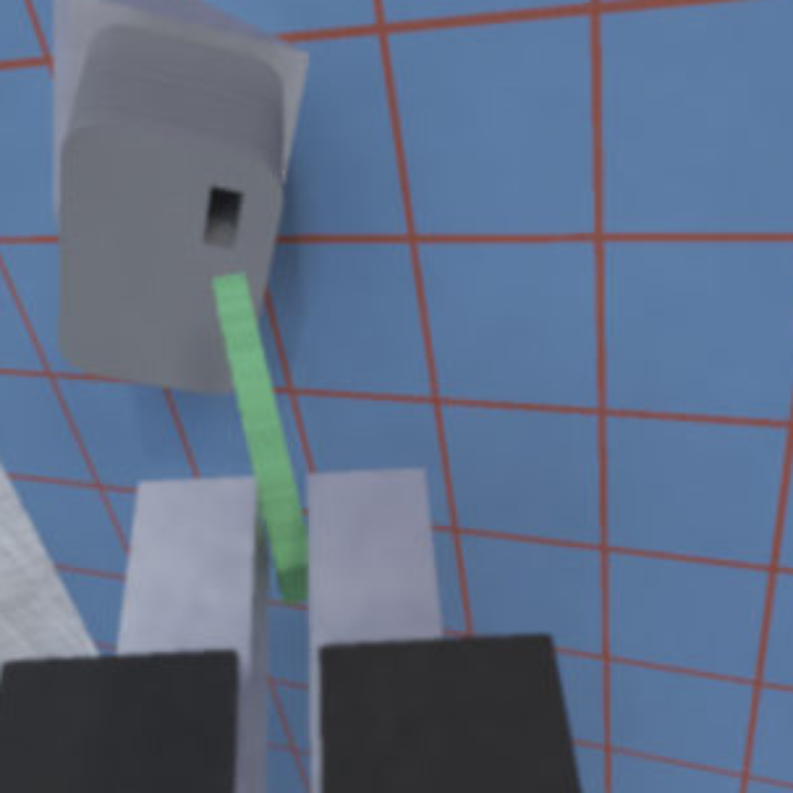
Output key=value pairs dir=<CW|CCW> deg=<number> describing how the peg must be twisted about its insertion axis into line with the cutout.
dir=CW deg=16

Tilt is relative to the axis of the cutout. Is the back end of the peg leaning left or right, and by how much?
Right, 12°

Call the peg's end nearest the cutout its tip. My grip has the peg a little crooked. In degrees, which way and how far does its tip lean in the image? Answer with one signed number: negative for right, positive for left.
12°

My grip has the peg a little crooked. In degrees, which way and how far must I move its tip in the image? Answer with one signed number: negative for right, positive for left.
-12°

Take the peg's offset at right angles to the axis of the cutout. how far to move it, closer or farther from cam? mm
closer, 2.6 mm

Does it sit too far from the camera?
Yes.

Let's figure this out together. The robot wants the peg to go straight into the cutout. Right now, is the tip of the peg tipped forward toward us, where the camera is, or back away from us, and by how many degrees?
Forward toward us, 7 degrees.

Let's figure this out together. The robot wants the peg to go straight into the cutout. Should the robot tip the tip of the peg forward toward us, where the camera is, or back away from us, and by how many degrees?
Back away from us, 7 degrees.

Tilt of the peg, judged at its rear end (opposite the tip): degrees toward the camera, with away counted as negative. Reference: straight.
-7°

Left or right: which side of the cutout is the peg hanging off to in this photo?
right
